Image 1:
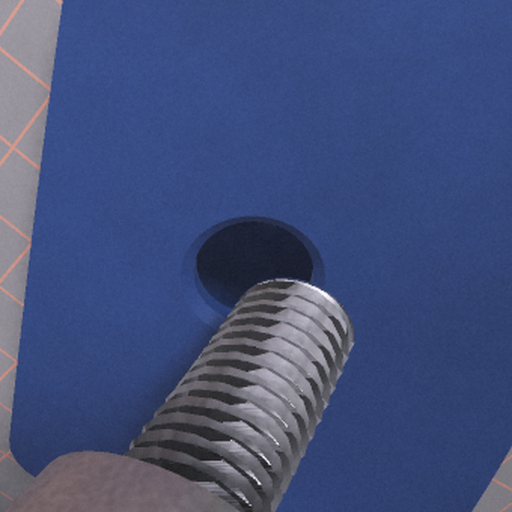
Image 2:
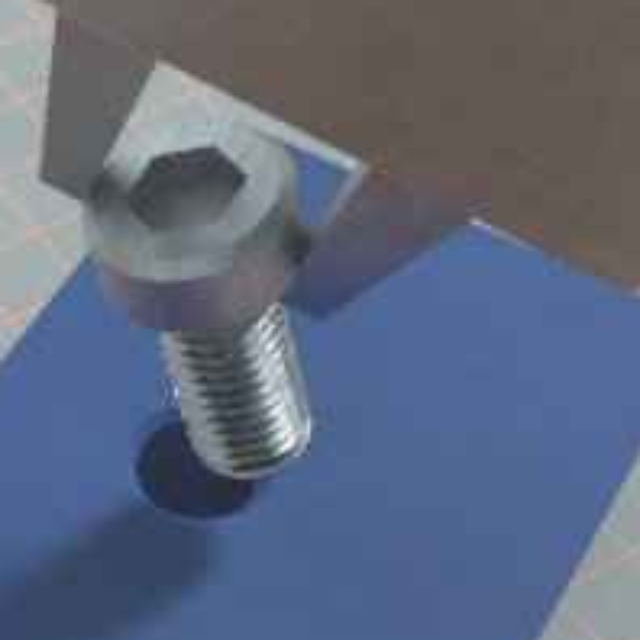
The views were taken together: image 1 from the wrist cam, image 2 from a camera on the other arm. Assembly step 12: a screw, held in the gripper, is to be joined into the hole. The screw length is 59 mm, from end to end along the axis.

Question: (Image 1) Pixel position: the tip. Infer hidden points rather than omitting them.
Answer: (294, 325)
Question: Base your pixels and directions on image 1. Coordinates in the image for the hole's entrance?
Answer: (252, 280)
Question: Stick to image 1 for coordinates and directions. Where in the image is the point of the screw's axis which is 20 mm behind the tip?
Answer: (246, 409)
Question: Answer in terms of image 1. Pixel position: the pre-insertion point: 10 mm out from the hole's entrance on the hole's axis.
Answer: (248, 311)
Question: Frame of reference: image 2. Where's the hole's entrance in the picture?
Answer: (198, 463)
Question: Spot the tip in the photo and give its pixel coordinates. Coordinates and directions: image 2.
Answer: (251, 433)
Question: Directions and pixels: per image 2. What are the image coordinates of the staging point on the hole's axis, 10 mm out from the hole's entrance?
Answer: (206, 428)
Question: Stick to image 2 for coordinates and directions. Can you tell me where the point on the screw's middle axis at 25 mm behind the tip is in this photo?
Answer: (225, 338)
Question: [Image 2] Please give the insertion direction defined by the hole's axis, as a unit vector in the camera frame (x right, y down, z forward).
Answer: [0.01, 0.56, 0.83]
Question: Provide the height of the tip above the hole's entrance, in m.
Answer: 0.0130
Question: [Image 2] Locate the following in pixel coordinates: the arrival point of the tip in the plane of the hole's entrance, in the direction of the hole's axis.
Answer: (240, 478)
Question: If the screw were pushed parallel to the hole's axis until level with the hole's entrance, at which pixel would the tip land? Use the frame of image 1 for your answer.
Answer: (296, 284)
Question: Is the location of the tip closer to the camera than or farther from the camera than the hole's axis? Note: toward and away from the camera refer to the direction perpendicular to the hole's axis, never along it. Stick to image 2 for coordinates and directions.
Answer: Closer
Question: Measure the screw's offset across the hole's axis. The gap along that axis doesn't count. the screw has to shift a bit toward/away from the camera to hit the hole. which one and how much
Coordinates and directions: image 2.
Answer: away, 1.4 mm
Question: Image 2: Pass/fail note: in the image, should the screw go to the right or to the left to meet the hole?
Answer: To the left
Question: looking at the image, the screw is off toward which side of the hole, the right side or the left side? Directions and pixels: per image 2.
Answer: the right side
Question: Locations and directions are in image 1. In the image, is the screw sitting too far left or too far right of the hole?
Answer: Right
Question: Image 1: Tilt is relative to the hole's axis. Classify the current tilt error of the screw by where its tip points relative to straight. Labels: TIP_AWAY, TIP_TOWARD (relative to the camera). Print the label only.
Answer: TIP_TOWARD
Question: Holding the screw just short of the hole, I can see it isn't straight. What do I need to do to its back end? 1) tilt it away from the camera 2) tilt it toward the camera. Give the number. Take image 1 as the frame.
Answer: 2
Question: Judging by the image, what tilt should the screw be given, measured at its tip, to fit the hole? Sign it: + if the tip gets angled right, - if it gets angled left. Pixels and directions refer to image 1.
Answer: -17°
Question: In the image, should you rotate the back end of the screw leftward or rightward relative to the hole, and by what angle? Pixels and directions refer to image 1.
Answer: Rightward, 17°
